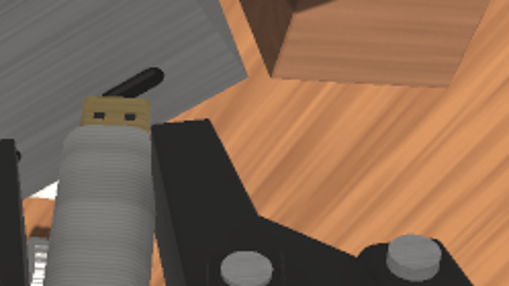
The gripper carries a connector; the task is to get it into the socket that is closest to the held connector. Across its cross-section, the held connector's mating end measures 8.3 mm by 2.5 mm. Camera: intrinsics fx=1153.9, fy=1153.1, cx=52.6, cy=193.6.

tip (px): (117, 102)
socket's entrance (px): (132, 88)
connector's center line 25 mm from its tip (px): (97, 272)
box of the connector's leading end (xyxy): [83, 94, 150, 110]
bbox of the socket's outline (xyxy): [100, 67, 163, 109]
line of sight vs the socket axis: 40°
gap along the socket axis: 6 mm
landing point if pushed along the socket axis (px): (109, 71)
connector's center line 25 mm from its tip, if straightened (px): (153, 251)
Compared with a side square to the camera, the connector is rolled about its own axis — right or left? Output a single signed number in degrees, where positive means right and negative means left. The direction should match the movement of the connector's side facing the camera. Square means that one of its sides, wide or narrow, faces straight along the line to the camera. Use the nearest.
-6
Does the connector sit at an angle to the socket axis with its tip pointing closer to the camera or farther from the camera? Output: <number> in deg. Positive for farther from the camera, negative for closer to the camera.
-5
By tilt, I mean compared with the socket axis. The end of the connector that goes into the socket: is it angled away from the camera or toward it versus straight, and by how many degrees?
Toward the camera, 5°
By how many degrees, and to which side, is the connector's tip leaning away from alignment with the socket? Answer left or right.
15 degrees, right
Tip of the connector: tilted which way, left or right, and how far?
15° to the right
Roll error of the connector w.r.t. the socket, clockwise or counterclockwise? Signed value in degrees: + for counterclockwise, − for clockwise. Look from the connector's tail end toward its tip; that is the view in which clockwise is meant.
-29
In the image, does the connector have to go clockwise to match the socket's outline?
No.
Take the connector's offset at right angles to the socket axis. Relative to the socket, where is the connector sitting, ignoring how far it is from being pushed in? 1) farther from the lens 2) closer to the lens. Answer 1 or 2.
2
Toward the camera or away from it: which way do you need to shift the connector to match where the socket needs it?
Away
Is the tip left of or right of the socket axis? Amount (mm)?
left, 2 mm
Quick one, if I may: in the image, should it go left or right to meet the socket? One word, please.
right
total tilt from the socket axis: 16°
